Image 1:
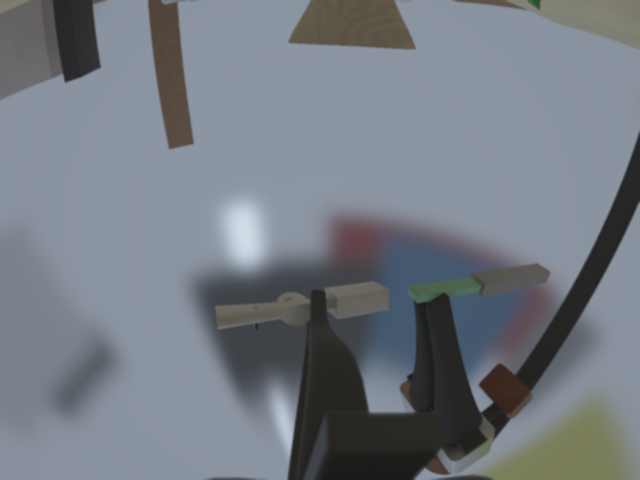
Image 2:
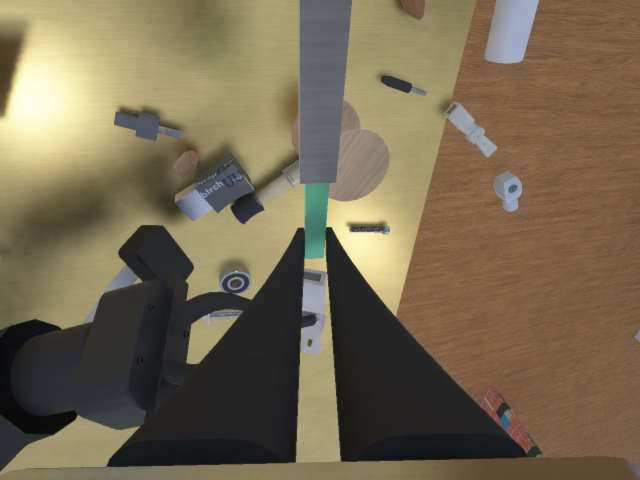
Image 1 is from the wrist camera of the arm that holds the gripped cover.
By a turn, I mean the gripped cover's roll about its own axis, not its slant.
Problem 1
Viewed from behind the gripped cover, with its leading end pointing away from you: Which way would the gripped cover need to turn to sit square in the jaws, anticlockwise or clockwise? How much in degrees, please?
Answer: clockwise, 17°
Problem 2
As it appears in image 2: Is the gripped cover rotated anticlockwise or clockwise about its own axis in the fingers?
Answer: clockwise
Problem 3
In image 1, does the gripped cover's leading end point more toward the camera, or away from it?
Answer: away
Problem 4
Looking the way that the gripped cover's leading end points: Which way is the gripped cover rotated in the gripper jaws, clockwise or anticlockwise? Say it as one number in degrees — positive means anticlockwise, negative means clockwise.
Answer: +17
